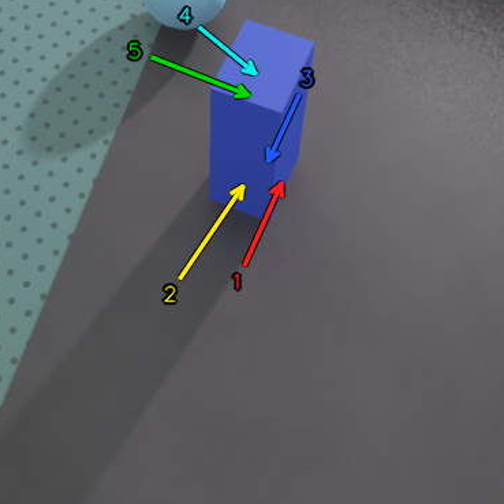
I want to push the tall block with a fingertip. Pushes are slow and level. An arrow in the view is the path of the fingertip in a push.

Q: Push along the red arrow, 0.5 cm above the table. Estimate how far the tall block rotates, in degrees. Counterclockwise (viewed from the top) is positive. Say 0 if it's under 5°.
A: 38
